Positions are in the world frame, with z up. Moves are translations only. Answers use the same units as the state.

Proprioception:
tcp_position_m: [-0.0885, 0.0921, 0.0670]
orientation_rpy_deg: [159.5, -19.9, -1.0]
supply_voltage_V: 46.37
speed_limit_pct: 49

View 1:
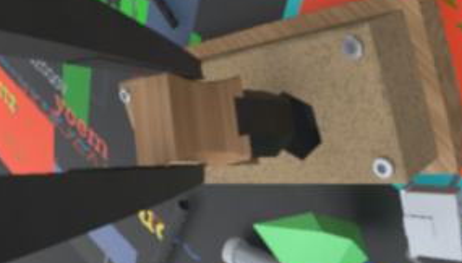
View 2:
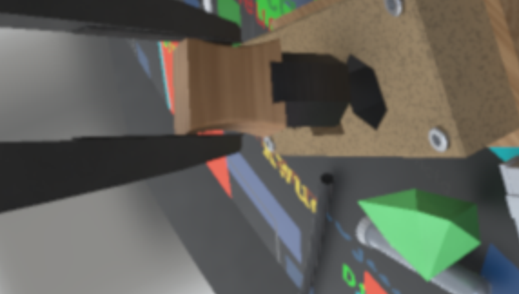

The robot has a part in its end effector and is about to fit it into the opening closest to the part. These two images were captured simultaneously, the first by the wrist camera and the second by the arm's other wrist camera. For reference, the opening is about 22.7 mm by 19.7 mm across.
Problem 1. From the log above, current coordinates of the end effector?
[-0.0885, 0.0921, 0.0670]
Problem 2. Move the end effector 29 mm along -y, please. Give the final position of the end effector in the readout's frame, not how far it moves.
[-0.0885, 0.0631, 0.0670]
